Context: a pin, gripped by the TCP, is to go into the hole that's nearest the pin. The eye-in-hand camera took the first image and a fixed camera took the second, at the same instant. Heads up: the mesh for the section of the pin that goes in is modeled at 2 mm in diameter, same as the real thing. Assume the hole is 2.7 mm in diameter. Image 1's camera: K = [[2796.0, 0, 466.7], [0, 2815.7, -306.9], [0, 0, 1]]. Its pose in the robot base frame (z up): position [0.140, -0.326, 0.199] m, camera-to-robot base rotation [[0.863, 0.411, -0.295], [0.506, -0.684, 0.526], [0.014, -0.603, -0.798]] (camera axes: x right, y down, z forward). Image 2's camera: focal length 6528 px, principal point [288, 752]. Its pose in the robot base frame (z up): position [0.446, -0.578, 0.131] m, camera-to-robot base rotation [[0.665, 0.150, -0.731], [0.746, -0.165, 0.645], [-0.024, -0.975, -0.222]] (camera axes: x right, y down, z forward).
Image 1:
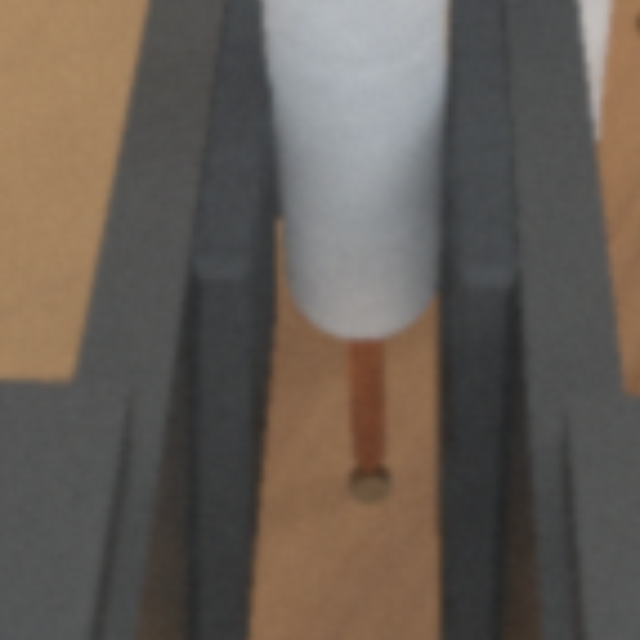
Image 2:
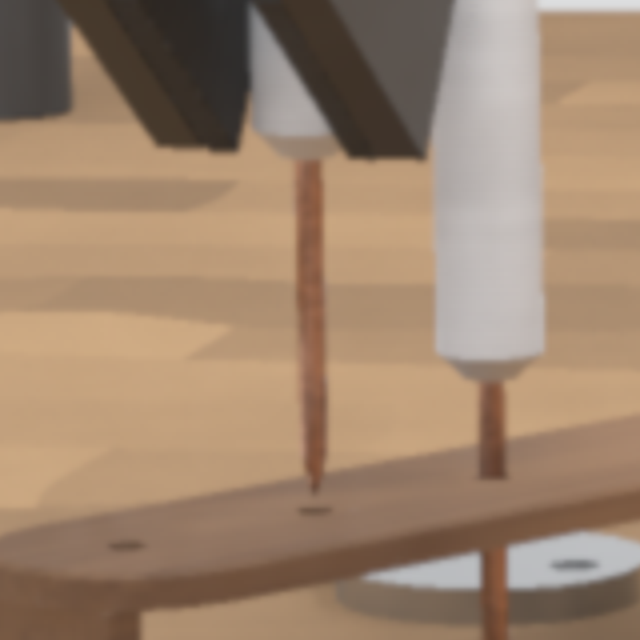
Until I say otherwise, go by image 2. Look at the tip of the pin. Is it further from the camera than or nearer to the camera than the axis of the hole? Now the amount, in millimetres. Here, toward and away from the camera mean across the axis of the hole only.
0.3 mm further

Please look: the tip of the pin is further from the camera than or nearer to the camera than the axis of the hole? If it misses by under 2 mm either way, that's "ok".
ok
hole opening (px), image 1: [370, 482]
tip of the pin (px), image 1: [369, 470]
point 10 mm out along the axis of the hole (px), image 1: [367, 412]
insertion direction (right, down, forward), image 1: [-0.01, 0.60, 0.80]
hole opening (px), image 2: [314, 510]
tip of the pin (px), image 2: [315, 494]
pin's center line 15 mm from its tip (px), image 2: [310, 284]
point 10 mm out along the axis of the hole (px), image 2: [311, 370]
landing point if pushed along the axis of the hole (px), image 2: [315, 509]
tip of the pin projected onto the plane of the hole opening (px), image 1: [369, 477]
